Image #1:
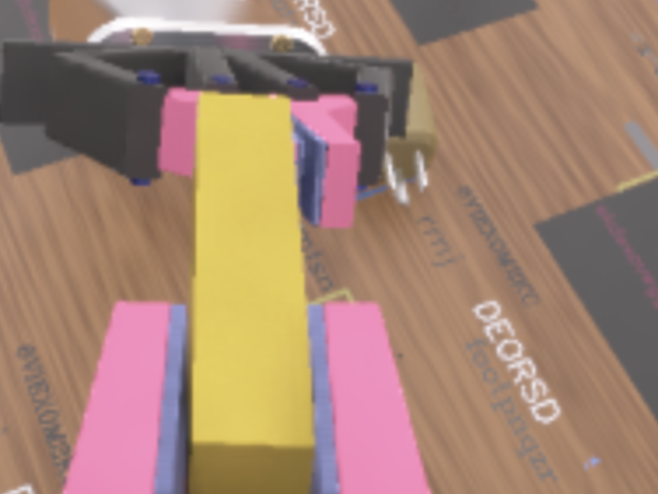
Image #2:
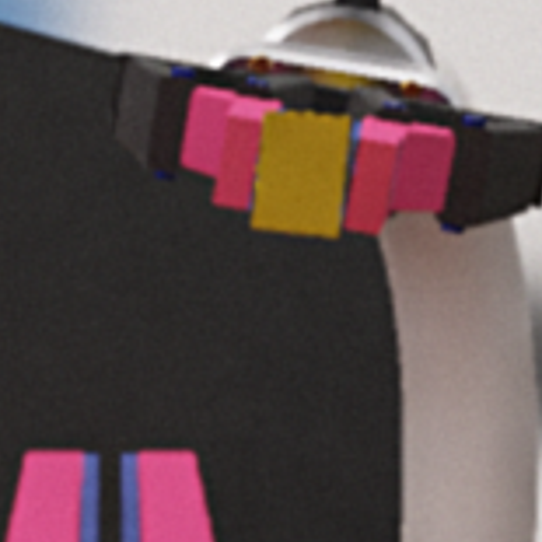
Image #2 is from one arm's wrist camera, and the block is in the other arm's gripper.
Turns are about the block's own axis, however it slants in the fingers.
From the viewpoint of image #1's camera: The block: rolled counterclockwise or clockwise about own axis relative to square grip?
Clockwise
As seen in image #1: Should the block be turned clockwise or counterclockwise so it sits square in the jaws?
Counterclockwise
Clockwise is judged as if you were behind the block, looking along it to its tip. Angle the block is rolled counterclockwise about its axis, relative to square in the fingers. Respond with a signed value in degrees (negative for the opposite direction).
-4
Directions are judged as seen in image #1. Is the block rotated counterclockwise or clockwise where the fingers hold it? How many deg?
Clockwise, 4 degrees
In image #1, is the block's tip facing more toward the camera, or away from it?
Away
